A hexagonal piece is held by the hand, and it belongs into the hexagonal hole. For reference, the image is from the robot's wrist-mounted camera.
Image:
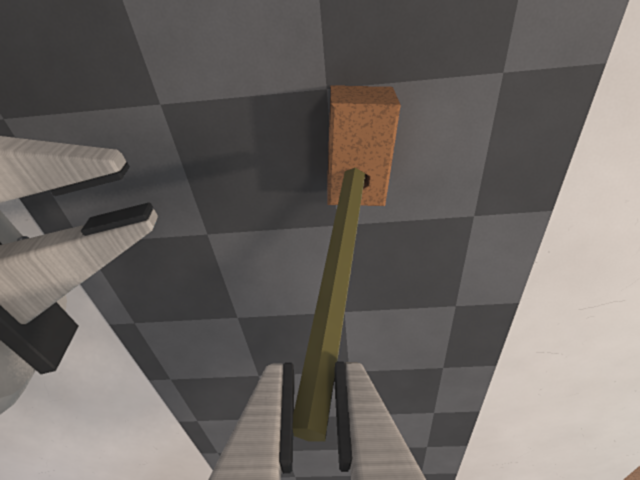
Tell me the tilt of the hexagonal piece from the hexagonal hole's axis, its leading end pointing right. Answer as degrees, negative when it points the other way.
10

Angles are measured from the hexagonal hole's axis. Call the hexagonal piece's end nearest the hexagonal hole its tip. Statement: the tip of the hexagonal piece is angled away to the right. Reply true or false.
true

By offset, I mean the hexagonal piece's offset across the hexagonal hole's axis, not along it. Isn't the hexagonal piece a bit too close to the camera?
Yes

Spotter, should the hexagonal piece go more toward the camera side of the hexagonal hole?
No

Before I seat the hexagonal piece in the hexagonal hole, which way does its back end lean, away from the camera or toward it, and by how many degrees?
Away from the camera, by 5 degrees.

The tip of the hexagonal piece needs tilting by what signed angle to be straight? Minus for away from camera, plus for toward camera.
-5°
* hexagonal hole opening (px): [359, 181]
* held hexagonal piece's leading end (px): [354, 176]
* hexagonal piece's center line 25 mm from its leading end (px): [344, 230]
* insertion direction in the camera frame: [0.01, -0.64, 0.77]
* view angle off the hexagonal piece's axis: 37 degrees
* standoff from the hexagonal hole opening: 5.8 mm
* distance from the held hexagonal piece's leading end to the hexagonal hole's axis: 5.6 mm
